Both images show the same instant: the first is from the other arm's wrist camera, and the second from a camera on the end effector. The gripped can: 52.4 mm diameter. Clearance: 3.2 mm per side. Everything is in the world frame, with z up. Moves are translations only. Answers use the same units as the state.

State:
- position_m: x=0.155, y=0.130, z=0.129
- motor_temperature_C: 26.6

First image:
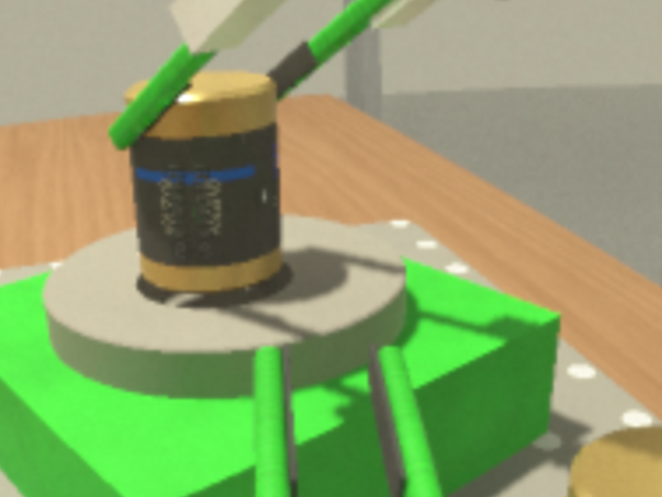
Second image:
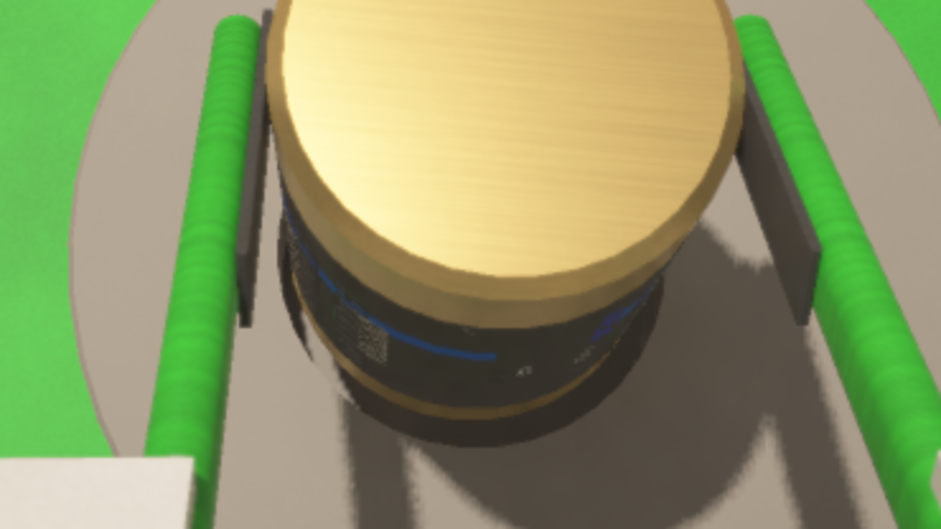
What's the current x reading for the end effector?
0.155
